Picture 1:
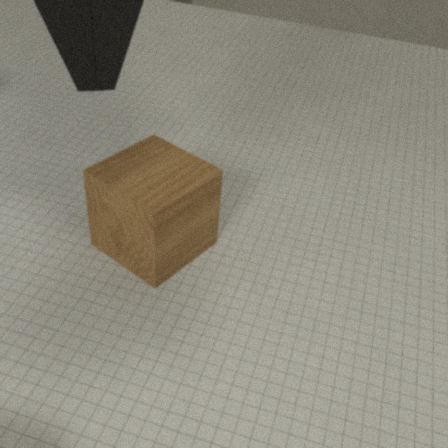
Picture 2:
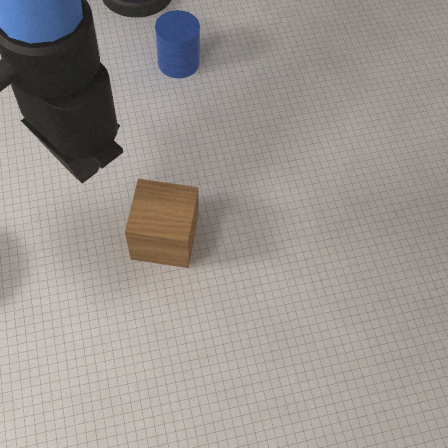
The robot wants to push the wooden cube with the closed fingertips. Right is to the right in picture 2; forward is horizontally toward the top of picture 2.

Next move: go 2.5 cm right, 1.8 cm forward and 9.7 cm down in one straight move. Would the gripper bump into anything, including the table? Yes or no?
Yes
